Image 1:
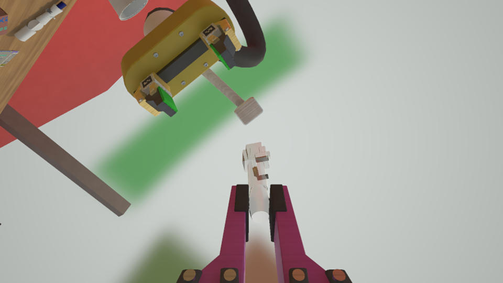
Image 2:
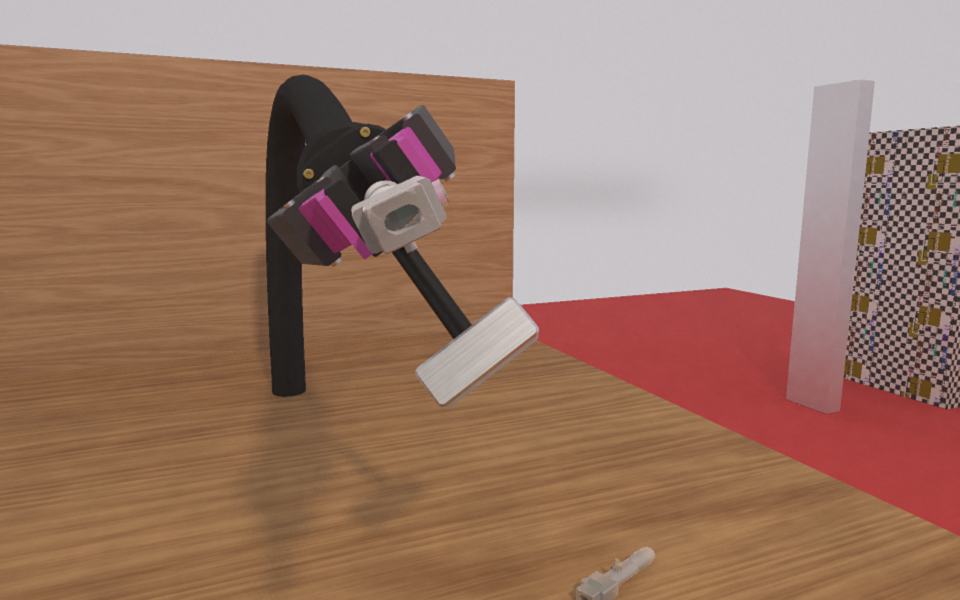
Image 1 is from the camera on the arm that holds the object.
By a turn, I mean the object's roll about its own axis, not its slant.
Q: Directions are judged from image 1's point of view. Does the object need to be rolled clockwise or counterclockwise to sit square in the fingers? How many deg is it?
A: Clockwise, 11°

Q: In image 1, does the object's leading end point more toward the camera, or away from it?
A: Away

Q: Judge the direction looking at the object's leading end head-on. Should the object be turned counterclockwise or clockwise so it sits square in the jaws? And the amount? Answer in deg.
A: Counterclockwise, 11°

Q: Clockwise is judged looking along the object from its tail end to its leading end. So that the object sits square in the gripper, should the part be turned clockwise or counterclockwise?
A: Clockwise
